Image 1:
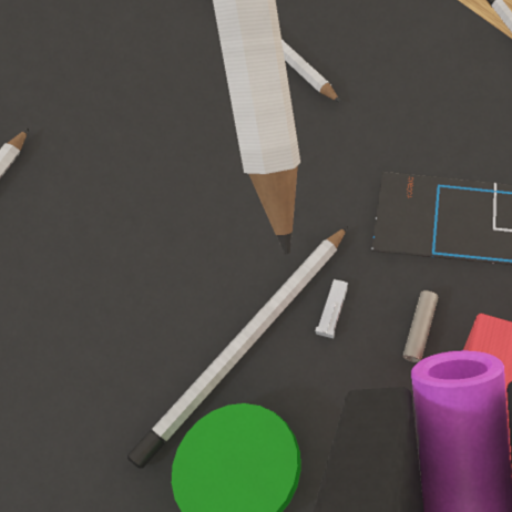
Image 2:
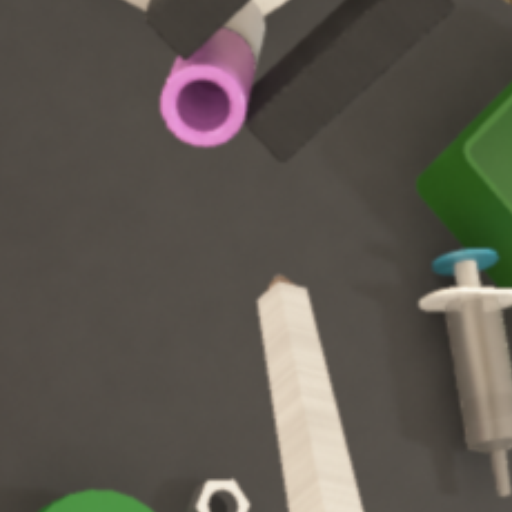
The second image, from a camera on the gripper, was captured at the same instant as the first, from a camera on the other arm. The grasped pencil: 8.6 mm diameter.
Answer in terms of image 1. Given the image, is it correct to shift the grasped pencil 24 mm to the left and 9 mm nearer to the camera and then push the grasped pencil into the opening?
No. That move goes the wrong way. Tilt the grasped pencil's back end 9 degrees further from the camera, pivoting on its leading end. Shift the grasped pencil 24 mm to the right and 9 mm nearer to the camera. Then guide it straight in.
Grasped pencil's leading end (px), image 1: [287, 253]
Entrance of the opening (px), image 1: [457, 366]
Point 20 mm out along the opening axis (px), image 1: [446, 233]
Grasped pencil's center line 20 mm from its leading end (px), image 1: [265, 125]
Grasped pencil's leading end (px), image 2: [278, 276]
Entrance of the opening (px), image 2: [202, 107]
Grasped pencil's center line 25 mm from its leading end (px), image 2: [290, 336]
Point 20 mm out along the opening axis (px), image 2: [188, 149]
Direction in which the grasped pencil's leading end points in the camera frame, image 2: [-0.11, -0.38, 0.92]
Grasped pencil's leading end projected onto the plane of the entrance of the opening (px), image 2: [284, 231]
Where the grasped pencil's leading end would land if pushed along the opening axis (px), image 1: [299, 364]

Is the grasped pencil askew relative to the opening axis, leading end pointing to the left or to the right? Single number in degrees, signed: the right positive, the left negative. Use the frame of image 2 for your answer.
-6

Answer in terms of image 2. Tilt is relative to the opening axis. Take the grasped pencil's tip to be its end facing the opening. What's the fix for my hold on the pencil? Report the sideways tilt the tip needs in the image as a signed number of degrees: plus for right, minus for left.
6°
